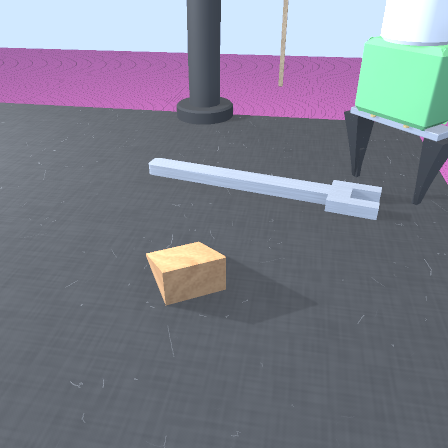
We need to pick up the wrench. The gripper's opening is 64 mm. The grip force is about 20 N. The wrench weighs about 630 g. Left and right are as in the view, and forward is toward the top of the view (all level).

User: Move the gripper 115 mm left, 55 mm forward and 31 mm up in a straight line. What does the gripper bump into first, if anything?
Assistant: Nothing
